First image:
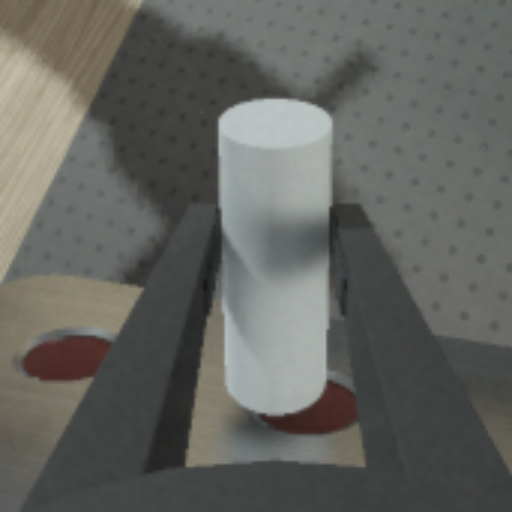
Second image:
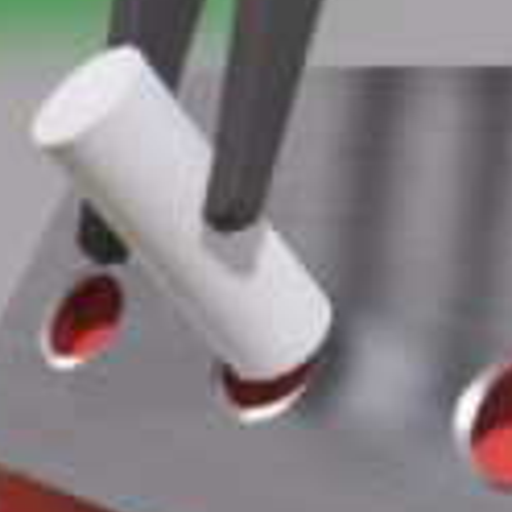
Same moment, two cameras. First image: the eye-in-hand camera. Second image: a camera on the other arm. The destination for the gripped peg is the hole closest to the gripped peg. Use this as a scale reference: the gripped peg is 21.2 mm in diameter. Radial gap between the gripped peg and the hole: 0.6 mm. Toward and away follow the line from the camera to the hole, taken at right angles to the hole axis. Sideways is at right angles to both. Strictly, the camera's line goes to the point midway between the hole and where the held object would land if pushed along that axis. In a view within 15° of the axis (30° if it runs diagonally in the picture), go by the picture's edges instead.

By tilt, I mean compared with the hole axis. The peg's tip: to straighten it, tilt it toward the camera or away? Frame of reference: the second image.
Away, by 8°.
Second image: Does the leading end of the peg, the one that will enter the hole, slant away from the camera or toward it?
toward
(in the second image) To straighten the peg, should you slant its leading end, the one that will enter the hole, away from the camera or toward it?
away
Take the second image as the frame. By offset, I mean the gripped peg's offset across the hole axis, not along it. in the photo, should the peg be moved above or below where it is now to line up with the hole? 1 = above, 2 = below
2
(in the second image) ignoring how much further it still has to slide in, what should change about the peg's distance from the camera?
make it farther
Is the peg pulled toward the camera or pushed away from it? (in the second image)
pulled
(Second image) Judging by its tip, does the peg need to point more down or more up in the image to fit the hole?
up
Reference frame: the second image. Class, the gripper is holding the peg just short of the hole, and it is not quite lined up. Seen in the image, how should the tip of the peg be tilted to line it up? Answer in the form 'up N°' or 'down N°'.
up 10°
